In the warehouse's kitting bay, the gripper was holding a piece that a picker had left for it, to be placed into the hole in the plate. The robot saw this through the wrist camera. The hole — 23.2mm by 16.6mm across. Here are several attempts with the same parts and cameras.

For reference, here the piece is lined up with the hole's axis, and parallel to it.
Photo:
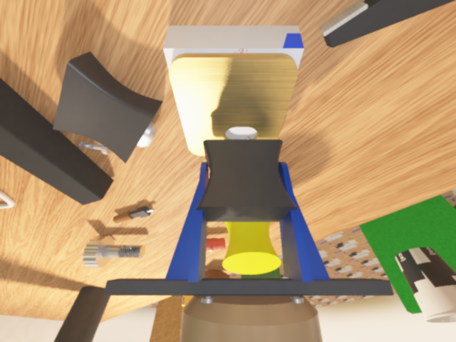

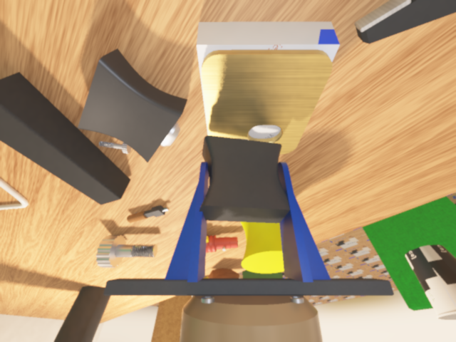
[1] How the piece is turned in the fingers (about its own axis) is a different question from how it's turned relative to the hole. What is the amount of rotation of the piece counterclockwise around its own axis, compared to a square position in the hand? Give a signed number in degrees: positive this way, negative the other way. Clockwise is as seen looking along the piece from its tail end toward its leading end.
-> -11

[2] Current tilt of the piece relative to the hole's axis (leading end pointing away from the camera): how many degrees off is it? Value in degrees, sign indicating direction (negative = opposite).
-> -1

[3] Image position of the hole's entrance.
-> [264, 135]

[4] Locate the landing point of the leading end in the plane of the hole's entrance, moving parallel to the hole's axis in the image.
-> [240, 136]

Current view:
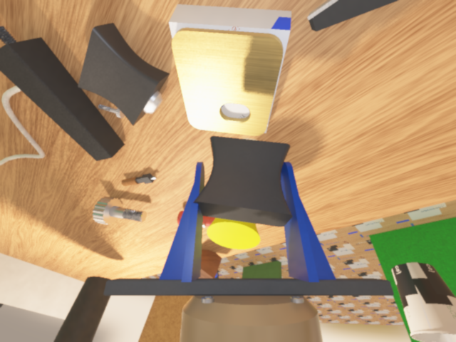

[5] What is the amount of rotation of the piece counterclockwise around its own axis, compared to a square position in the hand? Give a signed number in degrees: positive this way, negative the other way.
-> +1

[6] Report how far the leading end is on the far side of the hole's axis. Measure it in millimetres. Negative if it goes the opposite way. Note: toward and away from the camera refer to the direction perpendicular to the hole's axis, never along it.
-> -1.3

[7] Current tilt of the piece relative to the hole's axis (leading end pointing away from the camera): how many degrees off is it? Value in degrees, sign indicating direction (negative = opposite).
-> -2

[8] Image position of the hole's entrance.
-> [234, 113]

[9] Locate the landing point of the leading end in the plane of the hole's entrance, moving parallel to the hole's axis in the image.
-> [253, 115]

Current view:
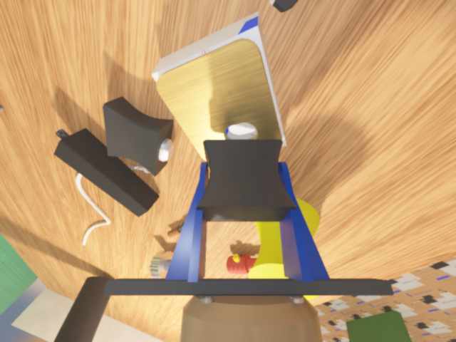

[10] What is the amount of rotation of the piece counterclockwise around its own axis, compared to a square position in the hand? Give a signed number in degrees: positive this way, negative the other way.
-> 0

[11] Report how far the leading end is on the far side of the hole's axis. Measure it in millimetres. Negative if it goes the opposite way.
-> +2.1

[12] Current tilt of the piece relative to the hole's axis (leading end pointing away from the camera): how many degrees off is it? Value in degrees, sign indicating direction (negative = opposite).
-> -6

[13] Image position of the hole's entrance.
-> [240, 134]

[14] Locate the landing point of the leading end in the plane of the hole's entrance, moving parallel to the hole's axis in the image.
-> [242, 137]

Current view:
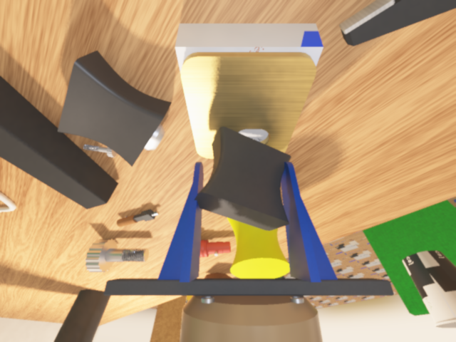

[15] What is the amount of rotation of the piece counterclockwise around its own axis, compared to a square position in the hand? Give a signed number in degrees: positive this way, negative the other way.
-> -21

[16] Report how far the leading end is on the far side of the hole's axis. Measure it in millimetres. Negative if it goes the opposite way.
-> +2.2

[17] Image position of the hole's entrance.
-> [252, 139]

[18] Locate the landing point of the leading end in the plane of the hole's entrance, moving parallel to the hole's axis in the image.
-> [251, 141]

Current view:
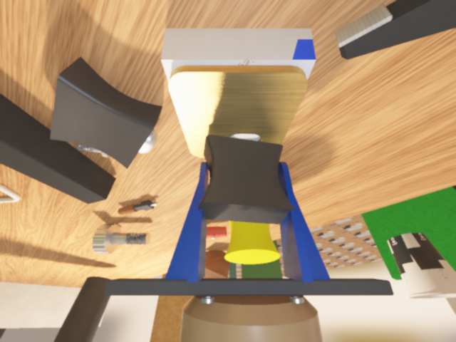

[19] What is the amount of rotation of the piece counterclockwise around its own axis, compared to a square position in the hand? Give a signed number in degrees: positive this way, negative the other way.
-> -11

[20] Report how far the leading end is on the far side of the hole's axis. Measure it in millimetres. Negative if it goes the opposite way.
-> +0.6

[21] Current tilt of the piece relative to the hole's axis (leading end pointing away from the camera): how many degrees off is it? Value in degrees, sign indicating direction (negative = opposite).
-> +9

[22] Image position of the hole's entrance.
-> [244, 142]

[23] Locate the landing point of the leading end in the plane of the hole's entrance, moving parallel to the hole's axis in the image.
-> [241, 142]

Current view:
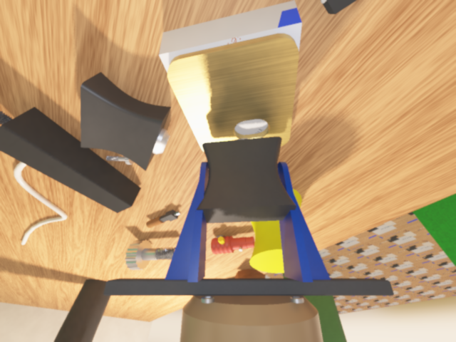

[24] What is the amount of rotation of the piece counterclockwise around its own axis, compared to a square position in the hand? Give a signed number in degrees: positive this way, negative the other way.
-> +7

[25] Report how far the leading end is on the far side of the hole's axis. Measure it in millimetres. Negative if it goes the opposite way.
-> +4.8

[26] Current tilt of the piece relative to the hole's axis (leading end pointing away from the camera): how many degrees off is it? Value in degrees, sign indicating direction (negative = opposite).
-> 0

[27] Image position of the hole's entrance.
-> [251, 130]

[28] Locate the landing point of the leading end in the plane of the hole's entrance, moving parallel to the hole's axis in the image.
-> [241, 136]

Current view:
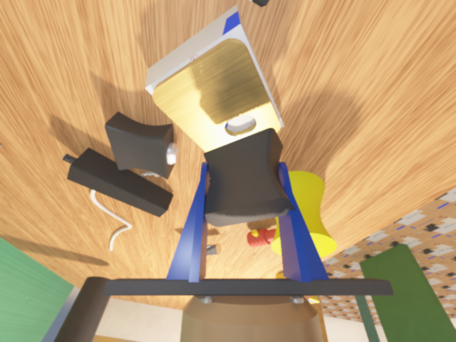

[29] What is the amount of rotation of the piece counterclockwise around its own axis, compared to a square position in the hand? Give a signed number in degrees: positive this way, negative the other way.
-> +30

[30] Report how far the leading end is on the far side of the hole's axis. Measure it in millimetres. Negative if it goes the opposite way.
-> -0.2

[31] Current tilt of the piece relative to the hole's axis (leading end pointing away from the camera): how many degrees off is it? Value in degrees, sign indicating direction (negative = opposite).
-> 0

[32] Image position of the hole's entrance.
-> [240, 126]

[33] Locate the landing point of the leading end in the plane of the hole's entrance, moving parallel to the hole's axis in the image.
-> [240, 126]
